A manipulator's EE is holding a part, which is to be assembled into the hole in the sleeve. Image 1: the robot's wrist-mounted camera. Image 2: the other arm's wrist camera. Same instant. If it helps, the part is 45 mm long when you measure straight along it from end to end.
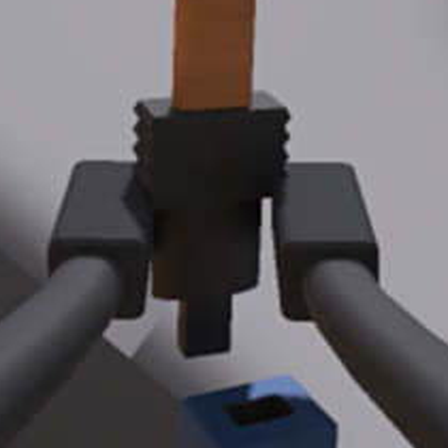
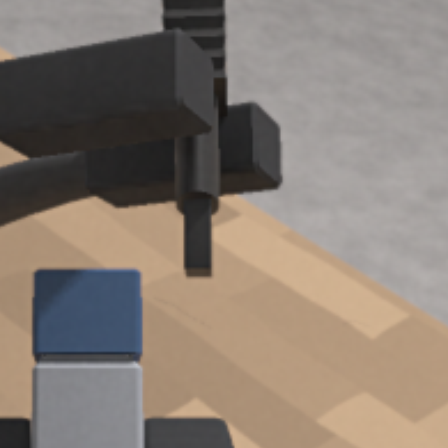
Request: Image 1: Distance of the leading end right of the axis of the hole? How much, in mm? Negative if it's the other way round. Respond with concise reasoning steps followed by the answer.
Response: Leading end at [203, 349], hole at [259, 409]
Gap along the axis ≈ 0.8 mm
Pushed straight in, it lands at [203, 356]
Its miss has a component of 57.8 px left
Scale that way ≈ 9.57 px/mm
Offset = 57.8 / 9.57 = 6.0 mm
=> -6.0
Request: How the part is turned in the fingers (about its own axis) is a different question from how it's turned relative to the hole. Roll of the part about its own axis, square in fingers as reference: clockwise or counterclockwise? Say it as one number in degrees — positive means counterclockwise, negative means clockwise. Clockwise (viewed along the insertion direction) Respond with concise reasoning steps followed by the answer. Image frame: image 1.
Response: Across its leading end, its midline runs from [180, 353] to [226, 346]
Square in the fingers, that would run from [178, 348] to [228, 350]
So it's rolled about 20° counterclockwise
=> 20
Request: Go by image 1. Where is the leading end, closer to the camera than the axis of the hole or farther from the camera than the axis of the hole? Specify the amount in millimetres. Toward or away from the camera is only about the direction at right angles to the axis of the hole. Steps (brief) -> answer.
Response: Image 1: leading end at [203, 349], hole at [259, 409]
Image 2: leading end at [198, 273], hole at [87, 279]
Let g be the gap along the axis, d the offset away from image 1's camera, and s the offset to the right in image 1
s ≈ -6.0 mm
In image 1 it looks 5.6 mm out along the axis: 0.85 g + 0.53 d + 0.02 s = 5.6
In image 2 it looks 11.2 mm across the axis (right is positive): 0.88 d - 0.47 s = 11.2
Solving: g = 0.8 mm, d = 9.5 mm
=> farther, 9.5 mm
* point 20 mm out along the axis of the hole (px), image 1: [268, 223]
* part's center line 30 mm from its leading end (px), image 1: [212, 84]
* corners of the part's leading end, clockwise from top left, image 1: [176, 346], [222, 340], [231, 352], [184, 359]
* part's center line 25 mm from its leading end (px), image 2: [195, 41]
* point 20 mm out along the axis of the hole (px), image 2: [87, 90]
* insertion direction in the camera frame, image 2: [0.00, 0.97, -0.22]
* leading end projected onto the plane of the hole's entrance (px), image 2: [198, 281]
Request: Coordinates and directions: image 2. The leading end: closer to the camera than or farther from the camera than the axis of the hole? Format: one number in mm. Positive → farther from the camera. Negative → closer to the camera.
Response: 1.4
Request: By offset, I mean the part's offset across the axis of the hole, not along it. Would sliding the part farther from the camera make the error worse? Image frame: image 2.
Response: Yes
